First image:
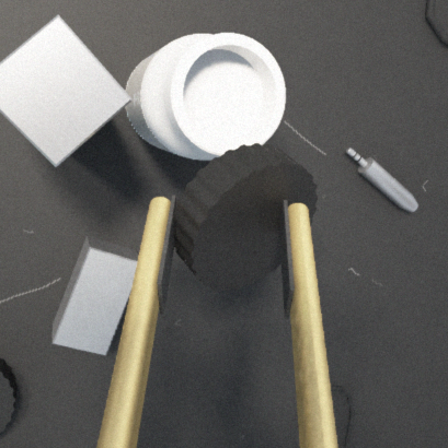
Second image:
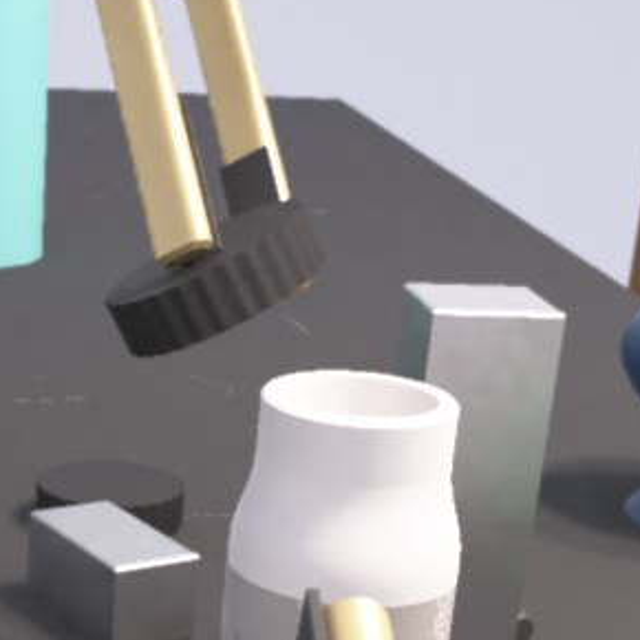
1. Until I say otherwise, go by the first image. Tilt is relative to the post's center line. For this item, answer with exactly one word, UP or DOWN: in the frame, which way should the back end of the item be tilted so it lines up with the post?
UP
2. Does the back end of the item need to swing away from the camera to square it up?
No
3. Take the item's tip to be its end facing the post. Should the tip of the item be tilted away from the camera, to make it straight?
Yes
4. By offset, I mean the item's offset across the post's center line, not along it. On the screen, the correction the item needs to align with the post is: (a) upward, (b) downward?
(a) upward
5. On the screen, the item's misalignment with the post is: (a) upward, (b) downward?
(b) downward
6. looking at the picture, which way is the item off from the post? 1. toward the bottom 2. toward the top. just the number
1
